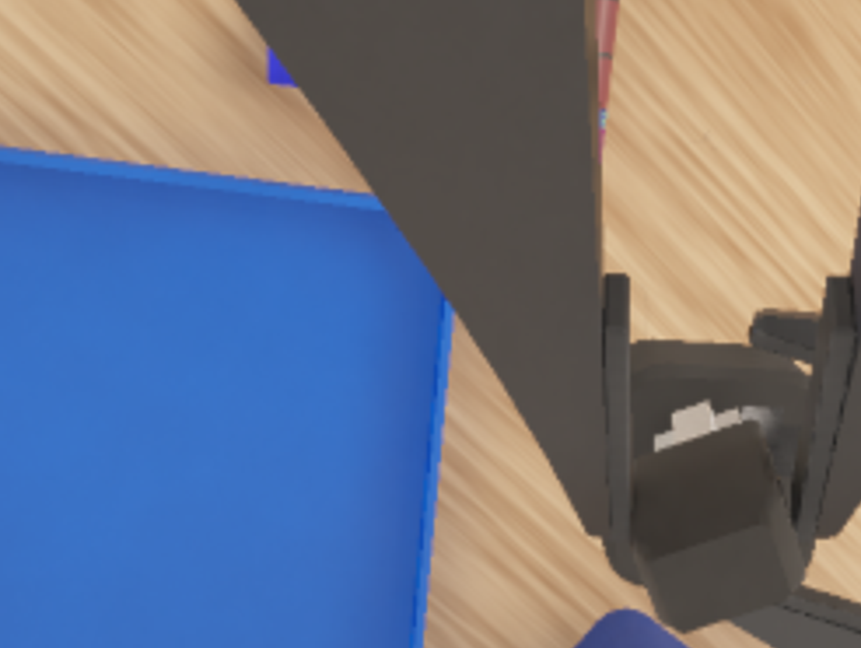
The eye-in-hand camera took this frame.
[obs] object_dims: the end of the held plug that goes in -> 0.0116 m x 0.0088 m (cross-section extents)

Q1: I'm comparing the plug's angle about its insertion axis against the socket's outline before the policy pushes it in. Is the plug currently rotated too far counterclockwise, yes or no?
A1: Yes.

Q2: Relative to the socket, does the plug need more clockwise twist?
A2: Yes.

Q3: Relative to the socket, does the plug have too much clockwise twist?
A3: No.

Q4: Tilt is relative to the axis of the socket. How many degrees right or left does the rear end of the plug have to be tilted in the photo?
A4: 6° right.

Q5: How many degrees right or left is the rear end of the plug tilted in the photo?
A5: 6° left.

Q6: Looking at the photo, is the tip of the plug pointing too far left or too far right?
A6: It's pointing too far right.

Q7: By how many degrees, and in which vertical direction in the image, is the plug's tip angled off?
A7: 2° up

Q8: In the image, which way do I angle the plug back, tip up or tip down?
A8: Tip down

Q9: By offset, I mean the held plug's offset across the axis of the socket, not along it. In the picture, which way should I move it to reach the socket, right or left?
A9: right

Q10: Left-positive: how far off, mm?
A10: 8 mm

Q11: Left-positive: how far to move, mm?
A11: -8 mm

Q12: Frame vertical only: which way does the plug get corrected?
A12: Toward the bottom

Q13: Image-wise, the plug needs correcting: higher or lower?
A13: Lower
